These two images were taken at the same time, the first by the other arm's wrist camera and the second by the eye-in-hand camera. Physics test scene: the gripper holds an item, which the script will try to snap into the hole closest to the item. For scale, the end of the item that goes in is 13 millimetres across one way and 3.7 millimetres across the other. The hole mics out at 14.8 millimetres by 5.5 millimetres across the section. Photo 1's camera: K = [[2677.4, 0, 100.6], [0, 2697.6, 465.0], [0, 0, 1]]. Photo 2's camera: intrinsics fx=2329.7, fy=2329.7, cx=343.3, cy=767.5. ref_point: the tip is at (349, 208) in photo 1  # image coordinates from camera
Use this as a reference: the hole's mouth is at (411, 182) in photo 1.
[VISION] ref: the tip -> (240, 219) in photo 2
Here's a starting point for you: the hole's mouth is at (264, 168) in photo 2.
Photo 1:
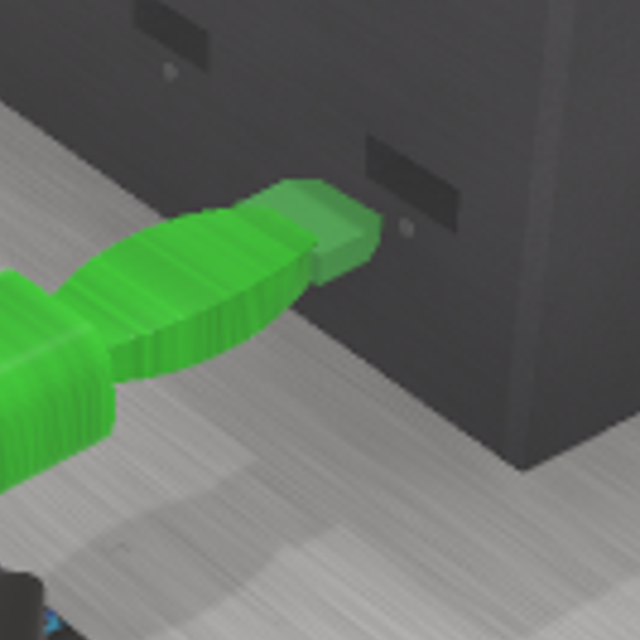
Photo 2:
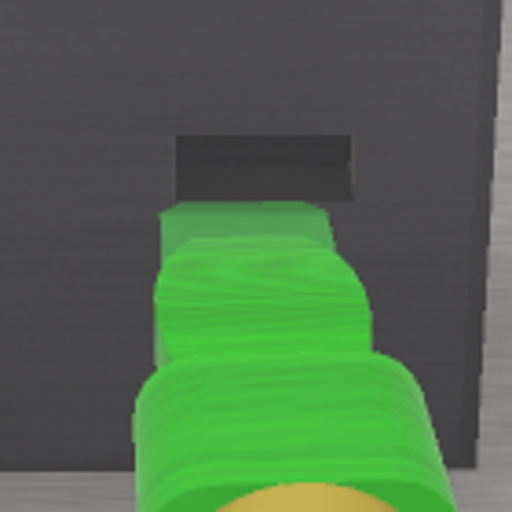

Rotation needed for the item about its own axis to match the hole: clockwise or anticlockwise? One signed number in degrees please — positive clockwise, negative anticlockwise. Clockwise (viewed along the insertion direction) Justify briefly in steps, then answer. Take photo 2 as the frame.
Across its tip, its midline runs from (179, 220) to (302, 217)
Matched to the hole, that would run from (179, 220) to (302, 217)
So it's rolled about 0°
Answer: 0
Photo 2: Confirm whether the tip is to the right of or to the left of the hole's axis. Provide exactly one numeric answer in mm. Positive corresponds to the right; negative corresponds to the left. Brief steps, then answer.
Tip at (240, 219), hole at (264, 168)
Gap along the axis ≈ 6.9 mm
Pushed straight in, it lands at (239, 188)
Its miss has a component of 25.7 px to the left
Scale that way ≈ 12.21 px/mm
Offset = 25.7 / 12.21 = 2.1 mm
Answer: -2.1
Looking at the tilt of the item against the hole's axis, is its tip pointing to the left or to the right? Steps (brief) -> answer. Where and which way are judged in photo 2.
Tip at (240, 219)
30 mm back along its center line: (267, 382)
If it were straight, that would be at (245, 380)
The difference has a component of 22.0 px to the right
At about 14.47 px/mm, that's 22.0 / 14.47 = 1.5 mm
Its tail end leans asin(1.5 / 30) = 3° that way, so its tip points to the left
Answer: left
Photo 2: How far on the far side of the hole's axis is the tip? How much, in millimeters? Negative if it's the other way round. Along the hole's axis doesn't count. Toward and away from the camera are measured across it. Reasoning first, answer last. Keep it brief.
Photo 2: tip at (240, 219), hole at (264, 168)
Photo 1: tip at (349, 208), hole at (411, 182)
Let g be the gap along the axis, d the offset away from photo 2's camera, and s the offset to the right in photo 2
s ≈ -2.1 mm
In photo 2 it looks 3.8 mm out along the axis: 0.34 g + 0.94 d + 0.01 s = 3.8
In photo 1 it looks 7.1 mm out along the axis: 0.81 g + 0.37 d - 0.46 s = 7.1
Solving: g = 6.8 mm, d = 1.6 mm
Answer: +1.6
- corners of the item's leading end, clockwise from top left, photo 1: (318, 178), (382, 216), (380, 238), (317, 200)
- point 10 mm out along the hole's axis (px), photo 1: (340, 213)
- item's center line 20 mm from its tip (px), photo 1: (208, 278)
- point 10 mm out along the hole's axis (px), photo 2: (267, 213)
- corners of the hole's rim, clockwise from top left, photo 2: (173, 135), (356, 136), (354, 201), (174, 201)
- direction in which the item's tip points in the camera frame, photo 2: [-0.10, -0.57, 0.82]
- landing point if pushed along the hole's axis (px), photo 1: (397, 187)
